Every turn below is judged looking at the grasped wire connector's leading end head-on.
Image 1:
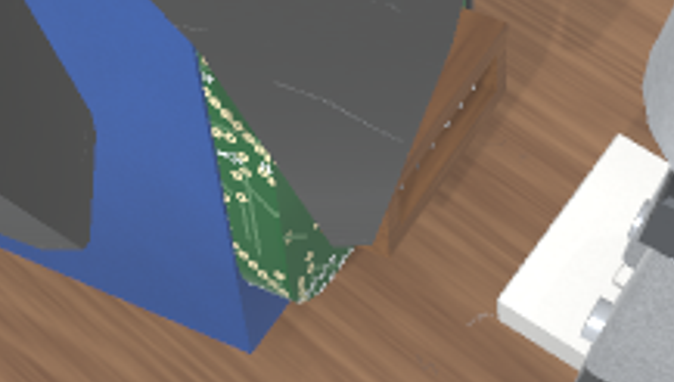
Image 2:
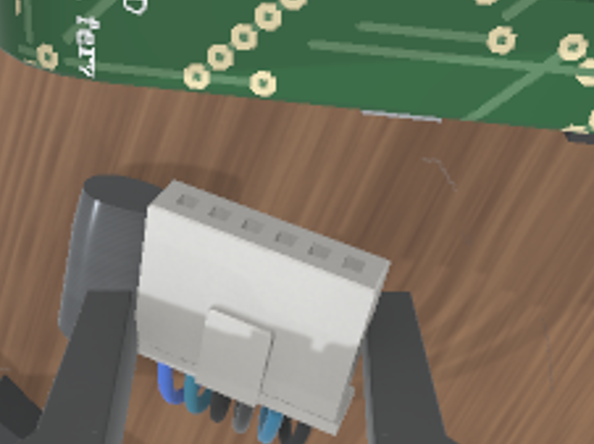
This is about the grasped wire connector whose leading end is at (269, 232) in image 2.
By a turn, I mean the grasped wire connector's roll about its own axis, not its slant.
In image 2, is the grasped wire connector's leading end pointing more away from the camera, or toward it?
Toward
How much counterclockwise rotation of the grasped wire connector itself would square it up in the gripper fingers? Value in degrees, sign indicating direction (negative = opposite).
+20
